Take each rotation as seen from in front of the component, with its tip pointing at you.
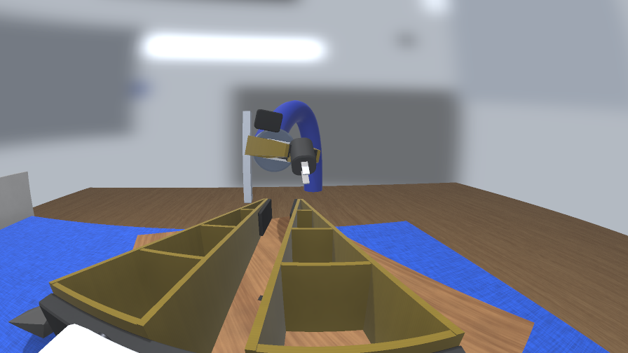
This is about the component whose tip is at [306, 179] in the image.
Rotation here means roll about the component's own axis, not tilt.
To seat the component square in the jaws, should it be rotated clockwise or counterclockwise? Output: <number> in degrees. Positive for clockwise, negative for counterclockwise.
19
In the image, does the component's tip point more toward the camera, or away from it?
Toward
